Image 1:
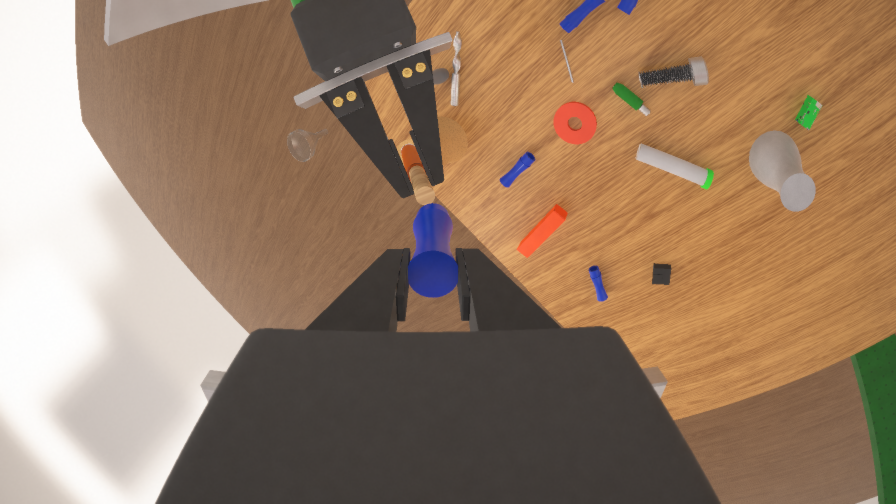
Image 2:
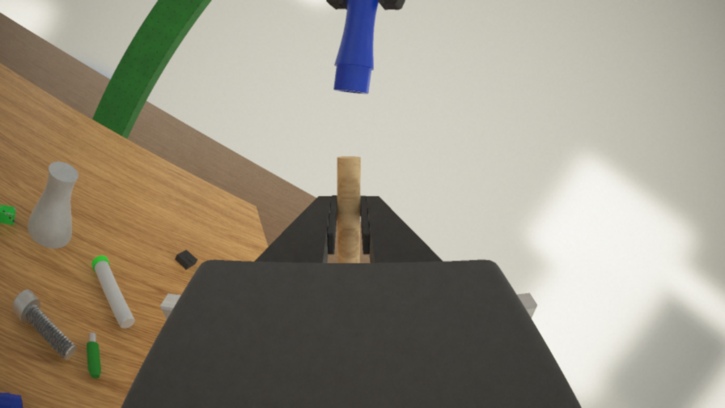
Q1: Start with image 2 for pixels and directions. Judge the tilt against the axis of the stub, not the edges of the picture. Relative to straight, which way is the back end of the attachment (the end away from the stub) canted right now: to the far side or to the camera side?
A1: Camera side
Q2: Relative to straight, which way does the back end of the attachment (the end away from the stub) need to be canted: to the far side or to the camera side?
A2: Far side
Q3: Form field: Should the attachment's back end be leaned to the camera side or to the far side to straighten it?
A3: The back end should be leaned 3° to the far side.
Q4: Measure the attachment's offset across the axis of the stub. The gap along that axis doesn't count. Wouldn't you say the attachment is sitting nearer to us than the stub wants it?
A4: No
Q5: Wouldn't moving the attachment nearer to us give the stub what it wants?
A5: Yes
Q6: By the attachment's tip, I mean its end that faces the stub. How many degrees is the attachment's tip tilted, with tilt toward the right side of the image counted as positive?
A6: -6°
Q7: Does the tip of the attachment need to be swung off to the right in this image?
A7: Yes.
